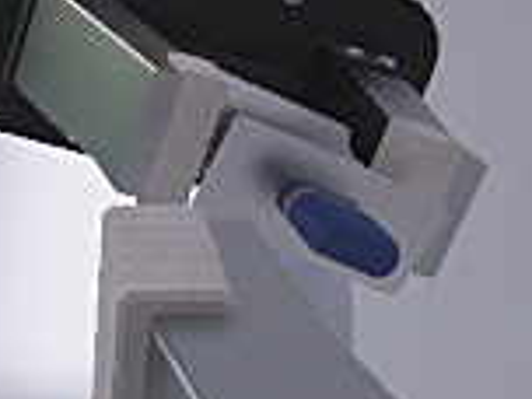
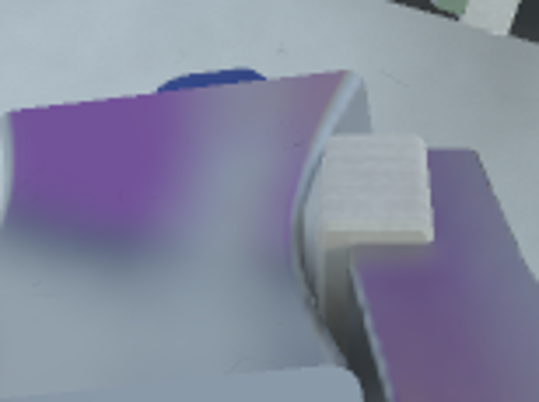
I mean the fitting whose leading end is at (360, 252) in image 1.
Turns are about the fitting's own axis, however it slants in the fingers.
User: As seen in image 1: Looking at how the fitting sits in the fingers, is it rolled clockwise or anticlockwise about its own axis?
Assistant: clockwise
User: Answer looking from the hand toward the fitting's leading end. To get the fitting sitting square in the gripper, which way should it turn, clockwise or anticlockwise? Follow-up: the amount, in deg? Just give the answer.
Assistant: 7 degrees clockwise
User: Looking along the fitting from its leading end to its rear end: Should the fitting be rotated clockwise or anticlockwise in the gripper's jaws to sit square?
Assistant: anticlockwise
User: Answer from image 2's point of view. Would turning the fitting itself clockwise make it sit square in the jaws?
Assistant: yes
